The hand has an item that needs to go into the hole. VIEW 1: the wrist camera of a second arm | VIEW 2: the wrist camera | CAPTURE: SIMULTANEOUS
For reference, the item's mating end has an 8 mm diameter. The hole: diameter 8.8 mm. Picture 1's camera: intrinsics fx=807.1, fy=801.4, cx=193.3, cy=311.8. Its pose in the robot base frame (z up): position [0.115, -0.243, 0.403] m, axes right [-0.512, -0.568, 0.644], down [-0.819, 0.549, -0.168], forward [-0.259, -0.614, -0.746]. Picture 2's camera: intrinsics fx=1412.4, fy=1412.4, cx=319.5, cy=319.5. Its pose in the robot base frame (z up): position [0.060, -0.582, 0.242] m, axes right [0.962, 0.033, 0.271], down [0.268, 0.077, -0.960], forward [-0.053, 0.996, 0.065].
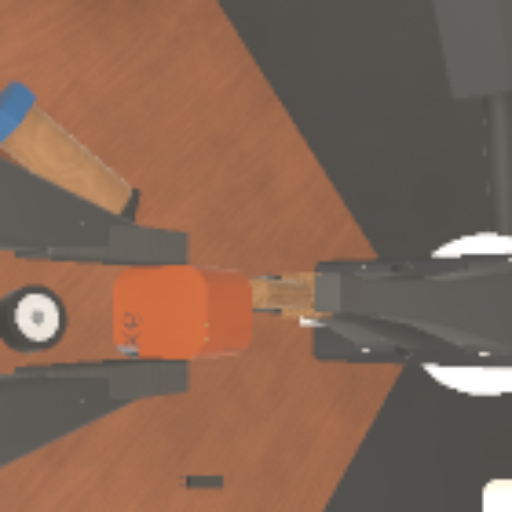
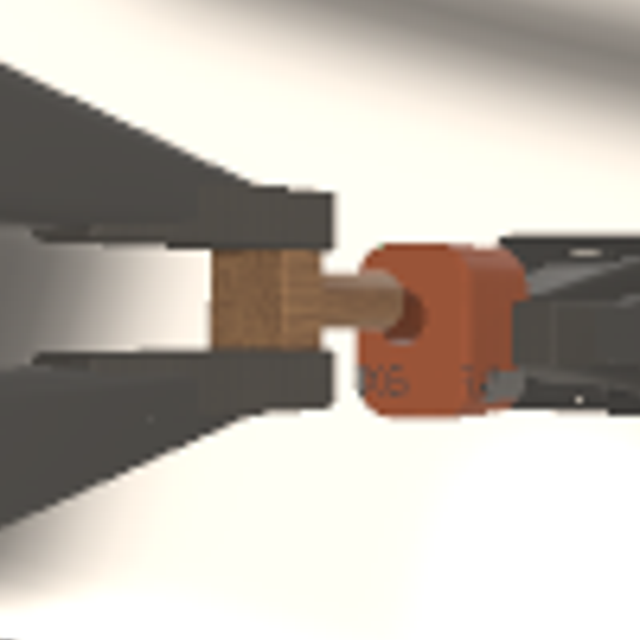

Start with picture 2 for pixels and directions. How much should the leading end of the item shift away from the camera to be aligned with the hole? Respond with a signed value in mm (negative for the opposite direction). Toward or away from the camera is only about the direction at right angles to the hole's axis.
+6

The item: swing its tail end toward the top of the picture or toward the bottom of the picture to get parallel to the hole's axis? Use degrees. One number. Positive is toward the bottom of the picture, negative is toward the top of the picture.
0
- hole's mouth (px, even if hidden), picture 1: [214, 317]
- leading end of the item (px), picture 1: [256, 293]
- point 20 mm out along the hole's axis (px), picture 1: [258, 316]
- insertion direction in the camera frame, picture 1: [-0.60, 0.00, -0.80]
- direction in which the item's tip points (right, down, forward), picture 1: [-0.60, 0.00, -0.80]
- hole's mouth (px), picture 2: [401, 317]
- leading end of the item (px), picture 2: [381, 300]
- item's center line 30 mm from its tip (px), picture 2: [251, 299]
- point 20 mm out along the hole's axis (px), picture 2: [326, 317]
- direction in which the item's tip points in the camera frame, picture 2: [0.58, -0.01, 0.81]
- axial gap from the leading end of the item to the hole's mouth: 15 mm
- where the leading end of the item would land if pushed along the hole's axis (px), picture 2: [435, 301]
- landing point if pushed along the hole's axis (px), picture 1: [222, 292]

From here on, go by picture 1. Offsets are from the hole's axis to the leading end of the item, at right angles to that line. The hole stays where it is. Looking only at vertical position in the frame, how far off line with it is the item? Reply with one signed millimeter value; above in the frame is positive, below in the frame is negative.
+6 mm

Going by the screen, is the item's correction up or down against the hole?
The correction is down on the screen.
